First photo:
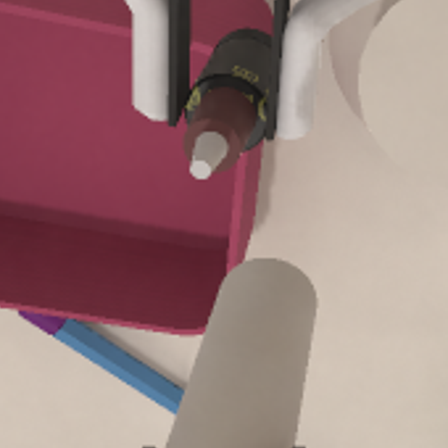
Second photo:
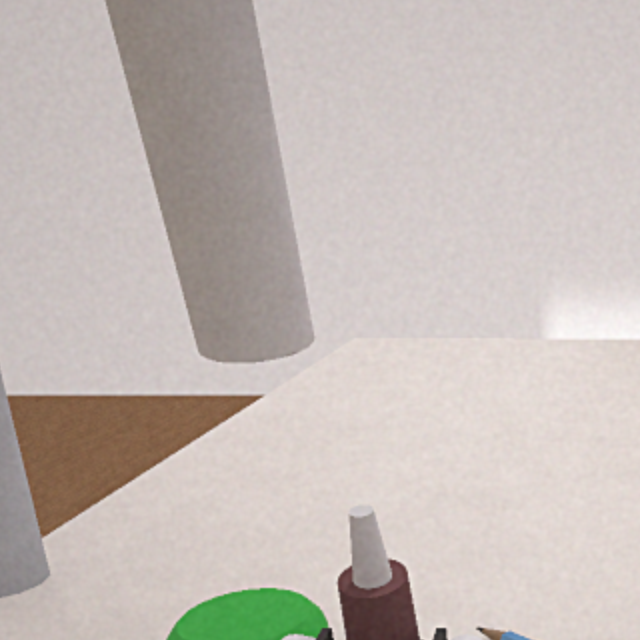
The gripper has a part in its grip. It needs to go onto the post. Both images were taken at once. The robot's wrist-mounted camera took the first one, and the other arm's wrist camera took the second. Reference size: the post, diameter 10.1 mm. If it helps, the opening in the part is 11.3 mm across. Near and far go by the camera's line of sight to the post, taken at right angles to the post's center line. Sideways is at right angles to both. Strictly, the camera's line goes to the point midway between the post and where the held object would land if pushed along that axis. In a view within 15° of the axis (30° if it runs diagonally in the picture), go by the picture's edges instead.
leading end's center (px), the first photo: (268, 299)
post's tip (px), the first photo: (200, 169)
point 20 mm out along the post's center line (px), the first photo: (173, 224)
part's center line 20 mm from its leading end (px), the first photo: (249, 376)
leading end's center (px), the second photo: (258, 345)
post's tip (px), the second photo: (361, 510)
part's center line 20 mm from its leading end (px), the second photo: (219, 173)
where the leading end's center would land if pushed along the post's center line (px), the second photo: (286, 470)
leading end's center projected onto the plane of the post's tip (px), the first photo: (282, 246)

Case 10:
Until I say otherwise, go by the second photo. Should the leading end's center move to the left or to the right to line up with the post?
right

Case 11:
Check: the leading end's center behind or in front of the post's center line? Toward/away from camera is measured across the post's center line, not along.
behind

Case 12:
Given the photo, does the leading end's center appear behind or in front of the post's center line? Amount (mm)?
15.0 mm behind

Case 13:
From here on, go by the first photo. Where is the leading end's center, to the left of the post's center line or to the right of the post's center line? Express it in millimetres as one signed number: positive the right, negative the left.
15.3

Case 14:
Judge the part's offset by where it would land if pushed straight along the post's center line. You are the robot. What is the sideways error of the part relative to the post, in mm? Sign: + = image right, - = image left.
+15.3 mm
